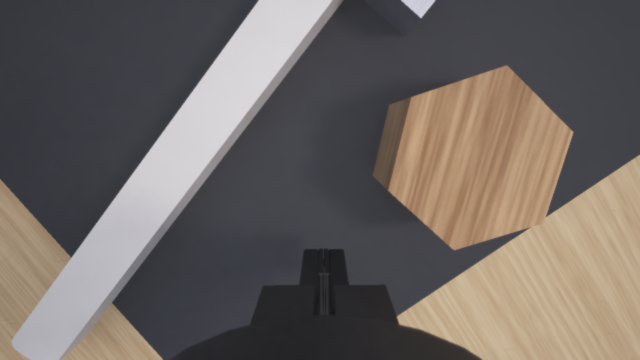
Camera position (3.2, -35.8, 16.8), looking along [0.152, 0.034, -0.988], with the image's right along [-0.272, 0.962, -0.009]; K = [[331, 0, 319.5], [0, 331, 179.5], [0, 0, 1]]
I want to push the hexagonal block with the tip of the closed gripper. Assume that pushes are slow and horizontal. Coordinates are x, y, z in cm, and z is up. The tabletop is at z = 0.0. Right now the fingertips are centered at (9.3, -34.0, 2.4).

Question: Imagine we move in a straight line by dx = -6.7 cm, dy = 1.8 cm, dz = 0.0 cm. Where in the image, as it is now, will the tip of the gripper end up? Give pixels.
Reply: (405, 138)

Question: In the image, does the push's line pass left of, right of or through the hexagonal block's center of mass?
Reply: Left of it

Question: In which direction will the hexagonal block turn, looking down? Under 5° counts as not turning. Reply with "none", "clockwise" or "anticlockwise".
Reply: clockwise

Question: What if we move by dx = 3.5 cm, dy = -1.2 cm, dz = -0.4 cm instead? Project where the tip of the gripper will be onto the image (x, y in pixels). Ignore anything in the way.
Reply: (280, 324)

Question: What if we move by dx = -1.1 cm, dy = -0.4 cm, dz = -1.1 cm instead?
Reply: (322, 236)

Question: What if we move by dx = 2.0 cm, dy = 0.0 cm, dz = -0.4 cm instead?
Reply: (312, 301)

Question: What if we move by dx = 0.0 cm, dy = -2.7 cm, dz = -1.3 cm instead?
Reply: (271, 242)
